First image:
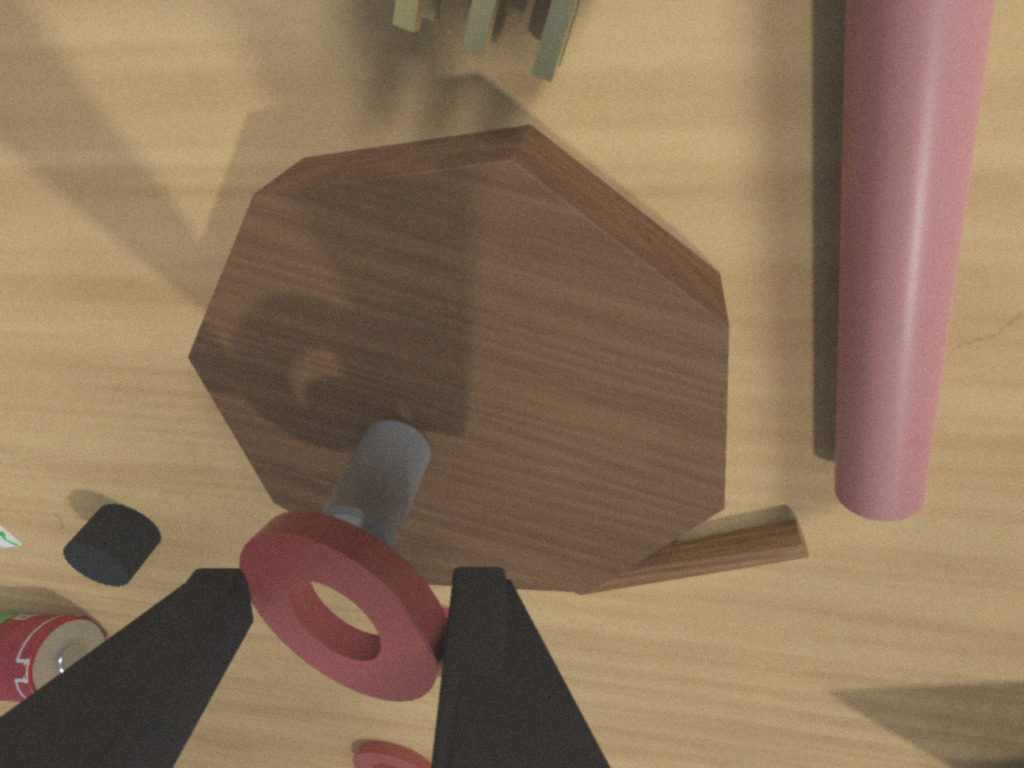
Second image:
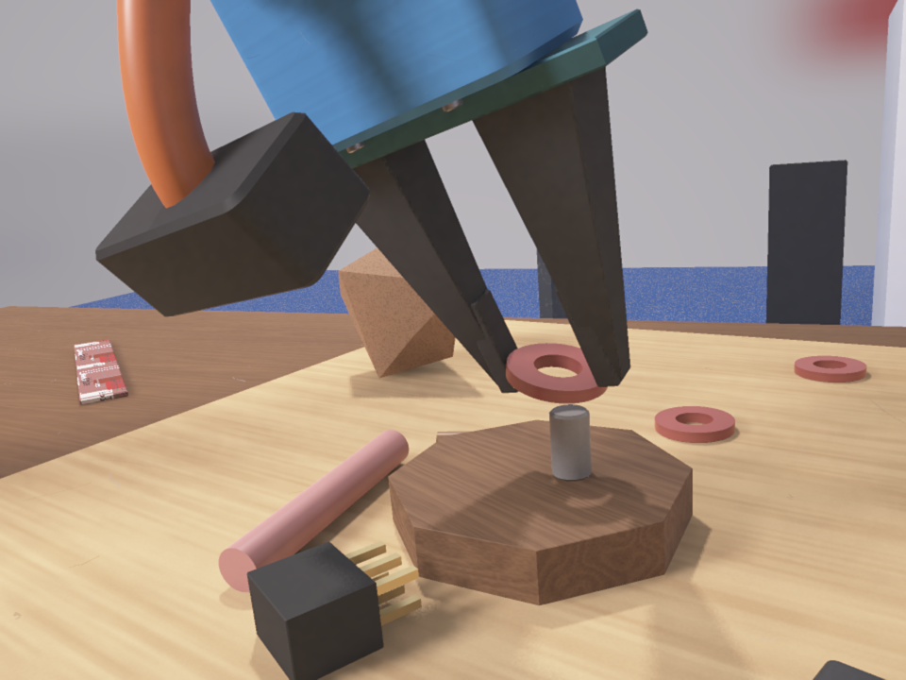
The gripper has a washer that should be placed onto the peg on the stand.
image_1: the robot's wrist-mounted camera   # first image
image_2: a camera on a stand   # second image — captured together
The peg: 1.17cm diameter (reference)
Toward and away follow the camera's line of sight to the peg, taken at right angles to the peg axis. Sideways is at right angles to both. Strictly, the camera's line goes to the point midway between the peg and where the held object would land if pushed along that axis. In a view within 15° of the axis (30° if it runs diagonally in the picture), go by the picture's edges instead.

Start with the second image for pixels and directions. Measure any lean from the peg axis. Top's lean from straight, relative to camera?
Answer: 11° toward the camera.
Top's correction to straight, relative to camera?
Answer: 11° away from the camera.
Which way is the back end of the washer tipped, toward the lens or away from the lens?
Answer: Toward the lens
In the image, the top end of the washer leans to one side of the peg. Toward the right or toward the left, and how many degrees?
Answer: Toward the right, 8°
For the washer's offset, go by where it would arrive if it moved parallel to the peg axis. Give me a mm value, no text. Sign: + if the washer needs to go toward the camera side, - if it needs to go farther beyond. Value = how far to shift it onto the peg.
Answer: 2
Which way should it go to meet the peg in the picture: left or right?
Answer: Right
